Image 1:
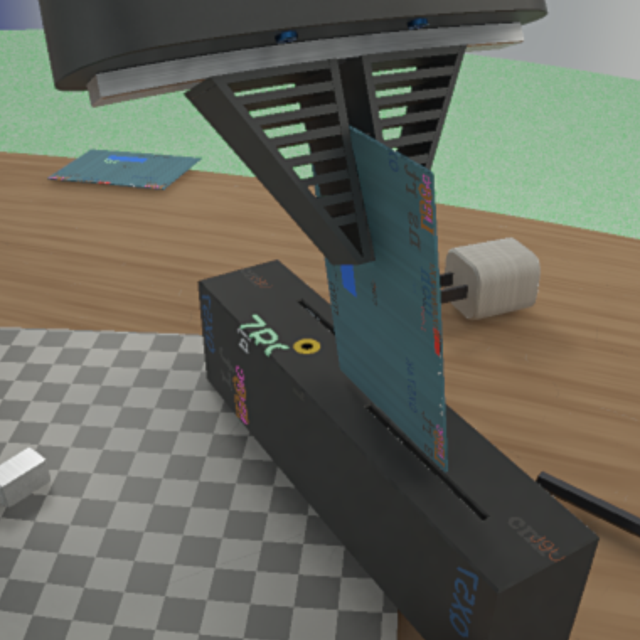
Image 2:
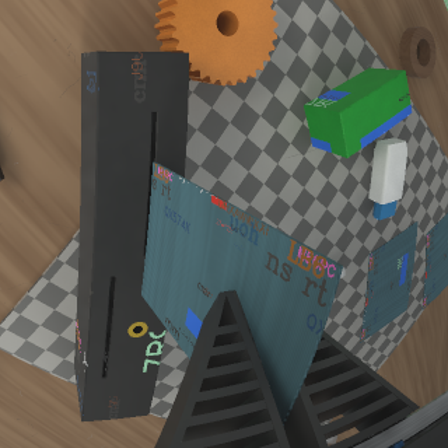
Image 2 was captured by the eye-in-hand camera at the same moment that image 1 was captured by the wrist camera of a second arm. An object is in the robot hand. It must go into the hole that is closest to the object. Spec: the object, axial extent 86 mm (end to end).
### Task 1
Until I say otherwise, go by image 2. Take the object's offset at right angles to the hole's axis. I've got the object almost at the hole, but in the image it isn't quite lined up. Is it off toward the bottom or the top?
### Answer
bottom
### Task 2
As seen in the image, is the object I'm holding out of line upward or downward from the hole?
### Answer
downward
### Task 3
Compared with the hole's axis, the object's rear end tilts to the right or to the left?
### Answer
right
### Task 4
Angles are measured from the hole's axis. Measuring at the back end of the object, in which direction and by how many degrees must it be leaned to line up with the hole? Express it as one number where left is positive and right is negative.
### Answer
+8°
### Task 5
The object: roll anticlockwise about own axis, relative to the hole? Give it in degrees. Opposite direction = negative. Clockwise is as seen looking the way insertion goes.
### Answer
-1
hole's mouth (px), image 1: (422, 457)
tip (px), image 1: (390, 417)
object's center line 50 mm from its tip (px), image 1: (375, 267)
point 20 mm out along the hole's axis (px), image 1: (427, 398)
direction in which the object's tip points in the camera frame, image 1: [0.09, 0.75, 0.65]
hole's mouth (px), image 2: (151, 187)
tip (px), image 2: (148, 232)
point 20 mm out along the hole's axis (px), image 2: (168, 206)
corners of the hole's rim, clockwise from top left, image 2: (152, 114), (157, 114), (148, 253), (144, 253)
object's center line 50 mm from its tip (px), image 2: (220, 300)
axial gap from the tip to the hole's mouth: 2.4 mm
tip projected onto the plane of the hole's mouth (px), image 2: (147, 230)
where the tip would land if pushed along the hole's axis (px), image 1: (389, 423)
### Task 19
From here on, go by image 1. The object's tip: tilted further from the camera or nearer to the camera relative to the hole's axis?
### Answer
further
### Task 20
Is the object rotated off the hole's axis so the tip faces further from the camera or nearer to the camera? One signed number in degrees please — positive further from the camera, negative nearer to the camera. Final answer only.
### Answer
5
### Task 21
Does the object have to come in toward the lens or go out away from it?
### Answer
in
